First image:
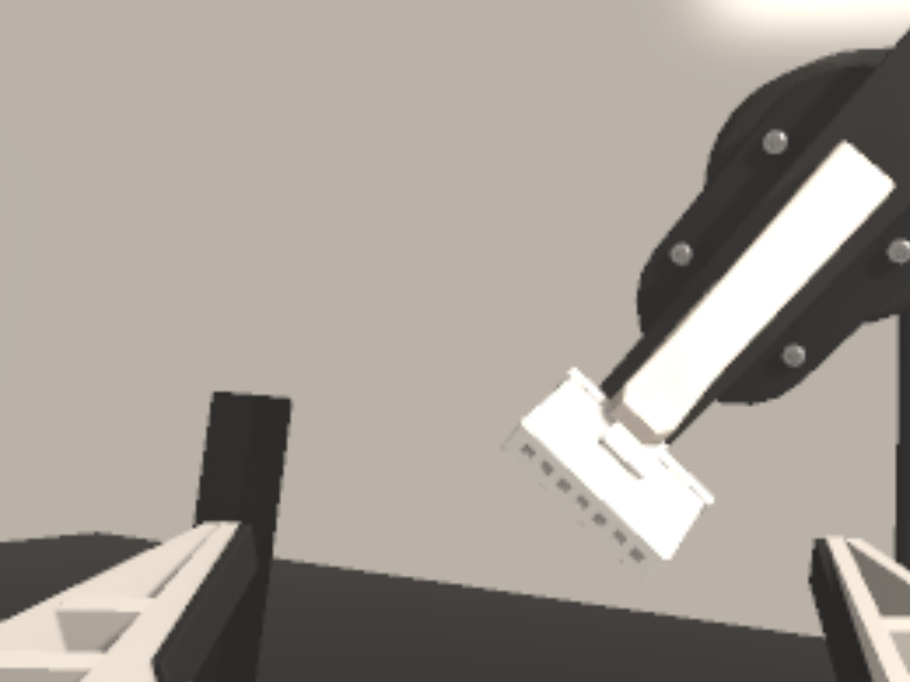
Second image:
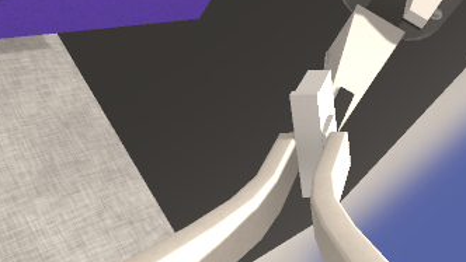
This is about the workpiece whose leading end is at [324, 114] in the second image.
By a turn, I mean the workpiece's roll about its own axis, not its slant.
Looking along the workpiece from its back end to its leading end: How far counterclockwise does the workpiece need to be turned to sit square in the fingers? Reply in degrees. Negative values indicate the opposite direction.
0
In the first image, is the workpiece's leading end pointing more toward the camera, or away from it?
Toward
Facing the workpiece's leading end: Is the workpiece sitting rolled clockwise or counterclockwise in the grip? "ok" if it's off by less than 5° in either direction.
ok
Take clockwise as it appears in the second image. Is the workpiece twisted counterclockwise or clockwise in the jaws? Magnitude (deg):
0°
